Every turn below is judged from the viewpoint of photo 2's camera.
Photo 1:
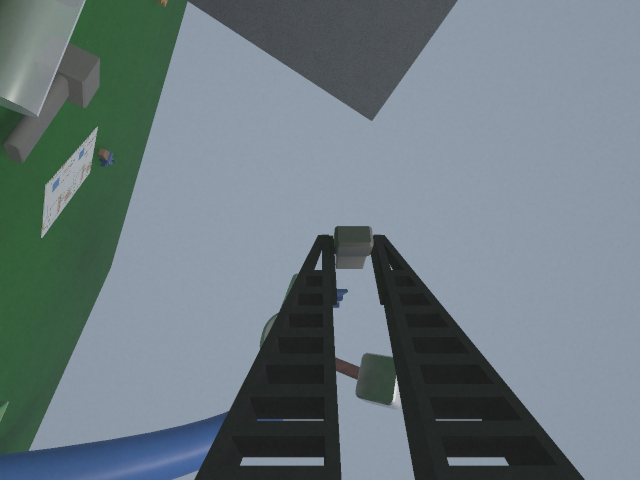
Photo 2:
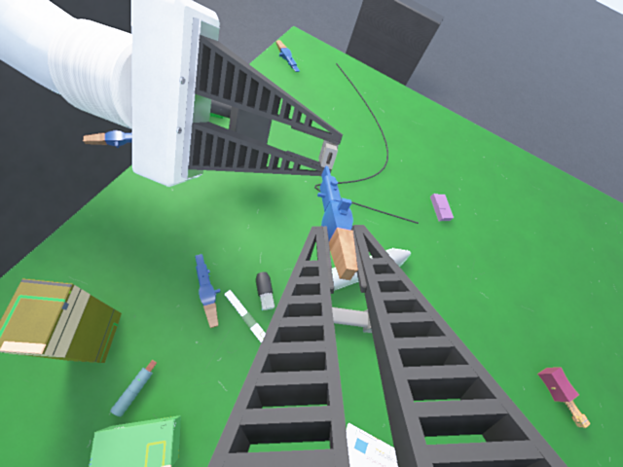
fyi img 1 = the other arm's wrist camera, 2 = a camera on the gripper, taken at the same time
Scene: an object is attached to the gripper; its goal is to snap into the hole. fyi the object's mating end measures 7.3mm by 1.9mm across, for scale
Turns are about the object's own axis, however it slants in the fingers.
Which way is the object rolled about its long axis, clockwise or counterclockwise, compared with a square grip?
clockwise
